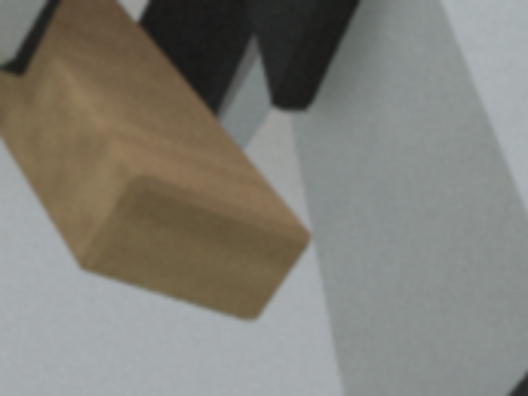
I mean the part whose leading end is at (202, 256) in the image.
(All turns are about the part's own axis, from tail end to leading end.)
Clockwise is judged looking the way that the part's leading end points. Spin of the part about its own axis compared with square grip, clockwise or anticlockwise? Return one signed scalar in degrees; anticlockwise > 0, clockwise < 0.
-9.5

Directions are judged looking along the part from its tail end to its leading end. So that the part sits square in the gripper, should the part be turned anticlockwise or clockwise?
Anticlockwise

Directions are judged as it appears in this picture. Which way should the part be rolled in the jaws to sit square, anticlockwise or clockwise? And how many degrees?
Clockwise, 9.5°
